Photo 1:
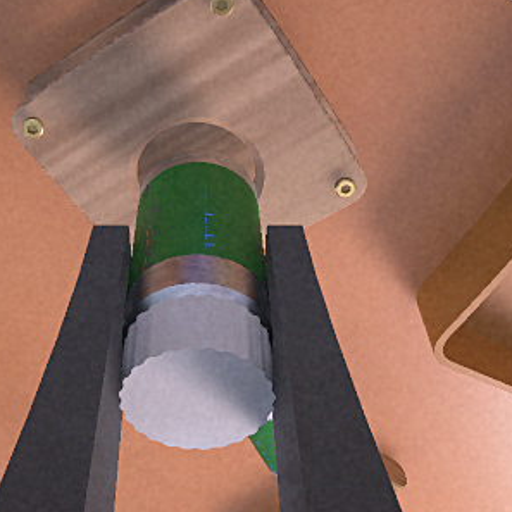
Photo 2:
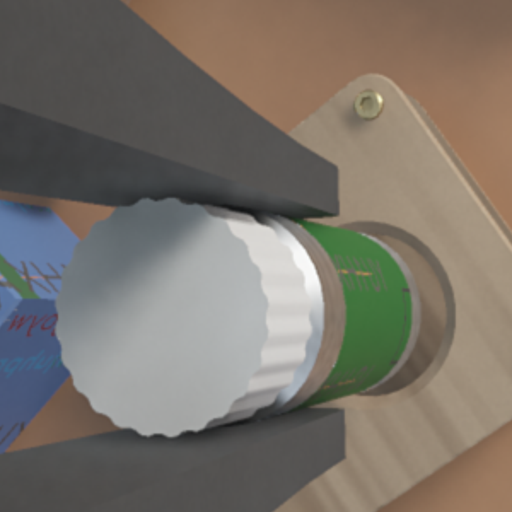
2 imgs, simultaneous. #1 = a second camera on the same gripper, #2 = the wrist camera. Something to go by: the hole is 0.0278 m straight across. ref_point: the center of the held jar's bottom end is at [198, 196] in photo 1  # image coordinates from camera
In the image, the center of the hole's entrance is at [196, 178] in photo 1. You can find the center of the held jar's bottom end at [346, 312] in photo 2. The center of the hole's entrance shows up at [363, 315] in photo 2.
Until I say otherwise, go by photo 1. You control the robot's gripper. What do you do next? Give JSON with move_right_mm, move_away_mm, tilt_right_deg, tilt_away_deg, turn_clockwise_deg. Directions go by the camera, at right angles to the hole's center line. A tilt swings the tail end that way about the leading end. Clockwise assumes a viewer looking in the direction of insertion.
{"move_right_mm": -0.6, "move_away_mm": 0.3, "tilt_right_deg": 0, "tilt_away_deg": 0, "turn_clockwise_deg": 0}
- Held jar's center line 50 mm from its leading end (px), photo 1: [197, 358]
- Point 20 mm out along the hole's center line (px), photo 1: [195, 228]
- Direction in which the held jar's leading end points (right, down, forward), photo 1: [0.00, -0.55, 0.83]
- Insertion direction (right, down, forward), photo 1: [0.00, -0.55, 0.83]
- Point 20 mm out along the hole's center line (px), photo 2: [322, 316]
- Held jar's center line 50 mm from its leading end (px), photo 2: [202, 316]
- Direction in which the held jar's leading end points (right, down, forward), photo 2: [0.28, -0.02, 0.96]
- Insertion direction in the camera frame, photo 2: [0.28, -0.02, 0.96]
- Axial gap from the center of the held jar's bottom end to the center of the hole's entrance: 8.3 mm
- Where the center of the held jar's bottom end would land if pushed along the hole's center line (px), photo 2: [361, 312]
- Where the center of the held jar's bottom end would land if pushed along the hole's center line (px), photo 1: [198, 177]
